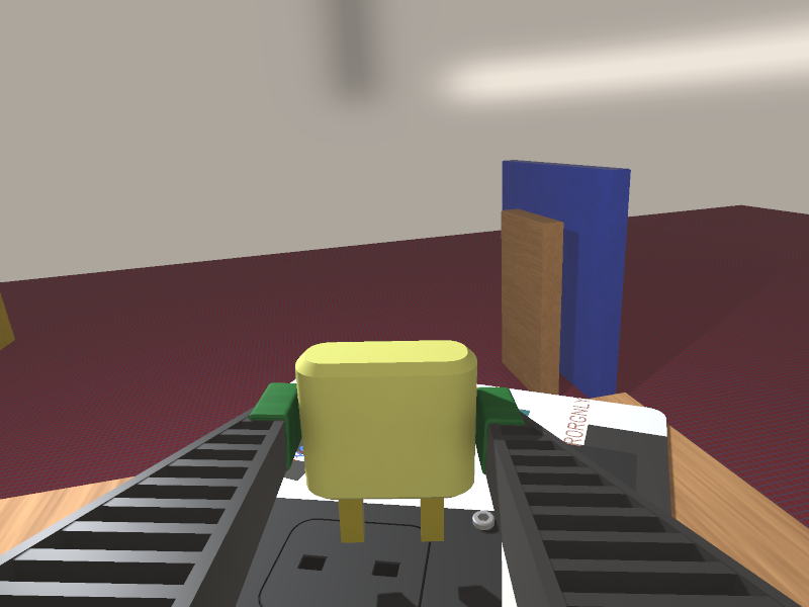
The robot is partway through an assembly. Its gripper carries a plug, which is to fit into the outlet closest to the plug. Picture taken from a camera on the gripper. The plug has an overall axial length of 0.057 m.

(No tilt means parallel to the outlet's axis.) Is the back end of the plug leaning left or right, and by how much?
Right, 2°
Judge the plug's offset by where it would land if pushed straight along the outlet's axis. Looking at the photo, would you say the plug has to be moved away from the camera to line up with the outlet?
Yes
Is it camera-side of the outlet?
Yes.
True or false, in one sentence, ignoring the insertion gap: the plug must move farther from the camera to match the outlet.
True, it must move farther from the camera.
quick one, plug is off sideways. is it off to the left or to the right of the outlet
to the right
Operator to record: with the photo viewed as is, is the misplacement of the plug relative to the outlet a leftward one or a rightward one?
Rightward
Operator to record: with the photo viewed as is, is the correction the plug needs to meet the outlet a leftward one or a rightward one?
Leftward
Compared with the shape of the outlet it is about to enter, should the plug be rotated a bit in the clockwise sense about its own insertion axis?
Yes
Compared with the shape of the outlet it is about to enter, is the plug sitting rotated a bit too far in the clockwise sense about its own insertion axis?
No
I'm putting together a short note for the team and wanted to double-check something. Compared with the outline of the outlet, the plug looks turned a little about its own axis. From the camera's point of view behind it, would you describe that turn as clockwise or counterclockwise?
Counterclockwise
